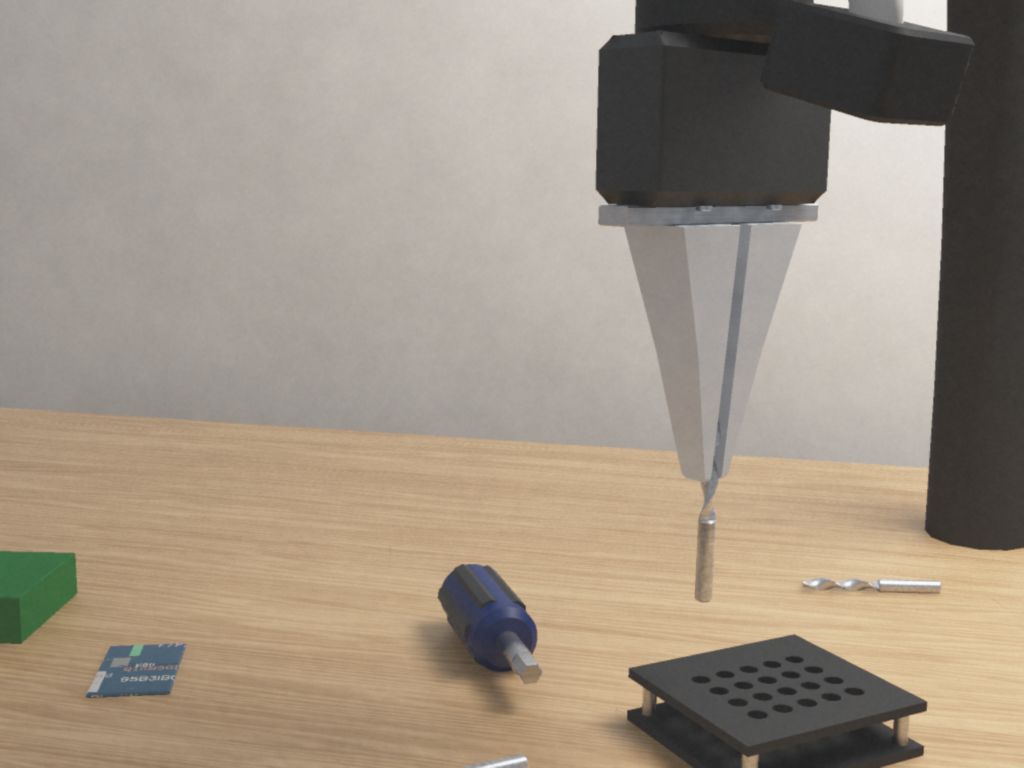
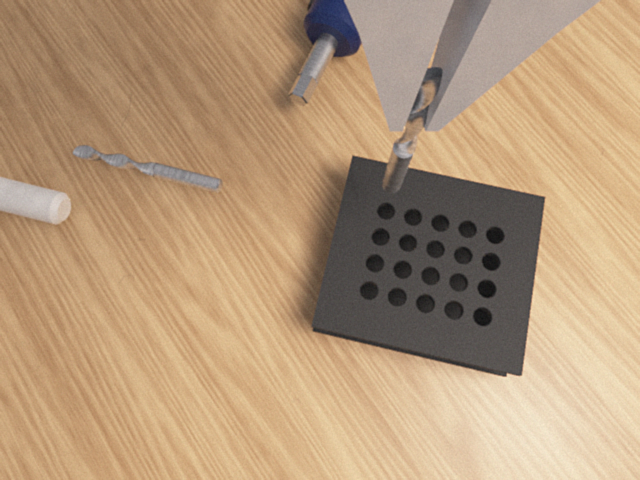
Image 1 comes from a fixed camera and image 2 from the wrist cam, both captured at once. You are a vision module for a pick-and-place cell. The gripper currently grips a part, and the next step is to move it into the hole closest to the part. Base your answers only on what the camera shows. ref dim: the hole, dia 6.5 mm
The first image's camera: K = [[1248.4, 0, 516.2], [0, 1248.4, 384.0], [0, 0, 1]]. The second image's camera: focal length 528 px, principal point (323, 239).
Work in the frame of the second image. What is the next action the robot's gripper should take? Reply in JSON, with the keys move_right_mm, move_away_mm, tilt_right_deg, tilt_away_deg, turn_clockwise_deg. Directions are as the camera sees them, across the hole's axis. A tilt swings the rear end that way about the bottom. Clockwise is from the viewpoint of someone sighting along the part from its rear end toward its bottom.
{"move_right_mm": 1.2, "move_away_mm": 1.6, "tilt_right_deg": 0, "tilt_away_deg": 1, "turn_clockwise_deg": 0}
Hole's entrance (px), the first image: (700, 679)
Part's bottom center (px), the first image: (703, 600)
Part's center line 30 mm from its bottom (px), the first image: (707, 513)
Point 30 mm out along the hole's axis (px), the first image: (704, 594)
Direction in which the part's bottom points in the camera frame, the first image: [-0.02, 0.98, 0.18]
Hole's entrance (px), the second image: (386, 210)
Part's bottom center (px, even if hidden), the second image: (391, 184)
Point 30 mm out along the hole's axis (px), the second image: (396, 180)
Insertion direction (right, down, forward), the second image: [0.00, 0.27, 0.96]
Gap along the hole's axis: 28.9 mm
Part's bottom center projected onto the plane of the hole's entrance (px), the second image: (381, 213)
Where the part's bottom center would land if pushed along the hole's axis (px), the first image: (699, 681)
